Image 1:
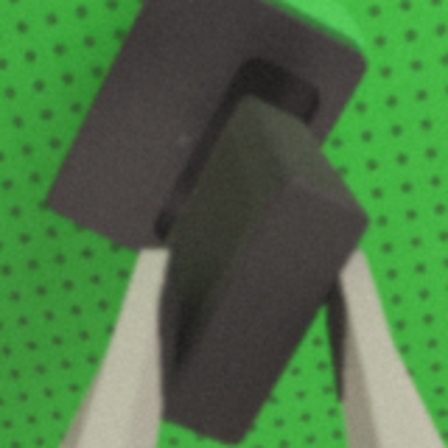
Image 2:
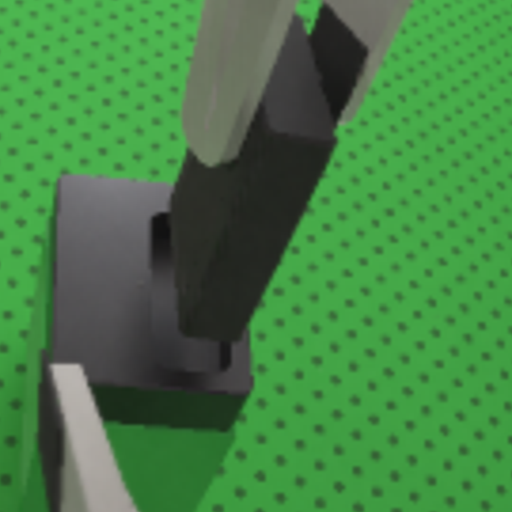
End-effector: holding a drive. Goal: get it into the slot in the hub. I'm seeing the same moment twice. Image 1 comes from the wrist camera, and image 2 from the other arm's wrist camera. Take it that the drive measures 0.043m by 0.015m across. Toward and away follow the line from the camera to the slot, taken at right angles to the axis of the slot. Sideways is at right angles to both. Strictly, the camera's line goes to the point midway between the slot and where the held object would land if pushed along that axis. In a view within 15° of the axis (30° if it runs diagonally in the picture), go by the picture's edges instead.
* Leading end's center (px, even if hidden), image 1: x=227, y=200
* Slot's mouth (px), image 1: x=235, y=165
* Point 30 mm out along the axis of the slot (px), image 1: x=233, y=213
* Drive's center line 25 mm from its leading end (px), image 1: x=238, y=239
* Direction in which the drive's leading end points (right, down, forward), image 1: [-0.11, -0.34, 0.94]
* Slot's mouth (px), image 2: x=189, y=289
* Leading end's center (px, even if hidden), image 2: x=202, y=270
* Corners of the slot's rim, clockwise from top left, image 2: x=148, y=211, x=221, y=218, x=233, y=374, x=153, y=367
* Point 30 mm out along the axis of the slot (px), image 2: x=216, y=212
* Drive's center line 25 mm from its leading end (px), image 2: x=234, y=195
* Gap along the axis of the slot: 0.0129 m
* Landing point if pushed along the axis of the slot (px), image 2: x=191, y=301
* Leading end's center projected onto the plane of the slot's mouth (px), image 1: x=228, y=180
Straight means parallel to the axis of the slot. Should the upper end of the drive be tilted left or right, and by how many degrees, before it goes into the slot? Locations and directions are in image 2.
Left, 2 degrees
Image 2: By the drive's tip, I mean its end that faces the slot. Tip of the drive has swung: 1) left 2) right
1
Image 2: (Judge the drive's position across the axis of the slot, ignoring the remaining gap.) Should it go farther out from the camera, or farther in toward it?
Farther out from the camera, 3.4 mm.
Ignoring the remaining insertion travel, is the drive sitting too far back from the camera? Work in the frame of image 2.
No.
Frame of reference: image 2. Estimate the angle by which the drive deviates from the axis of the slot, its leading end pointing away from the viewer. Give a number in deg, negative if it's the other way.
-6
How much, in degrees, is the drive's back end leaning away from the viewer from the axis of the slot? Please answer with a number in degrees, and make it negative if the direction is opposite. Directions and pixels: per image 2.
6
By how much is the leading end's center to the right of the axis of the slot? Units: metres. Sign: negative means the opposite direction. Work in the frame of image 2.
0.0014
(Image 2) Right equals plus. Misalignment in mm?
1.4 mm
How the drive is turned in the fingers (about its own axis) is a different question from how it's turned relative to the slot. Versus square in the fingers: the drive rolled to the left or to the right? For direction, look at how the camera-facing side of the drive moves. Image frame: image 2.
Left
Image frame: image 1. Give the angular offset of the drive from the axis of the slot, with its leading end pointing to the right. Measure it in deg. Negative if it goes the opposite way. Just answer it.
-6
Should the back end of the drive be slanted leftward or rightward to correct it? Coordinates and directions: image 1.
It should be slanted leftward.
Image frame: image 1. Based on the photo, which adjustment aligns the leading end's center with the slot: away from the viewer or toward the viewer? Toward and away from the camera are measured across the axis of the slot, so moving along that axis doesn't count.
Toward
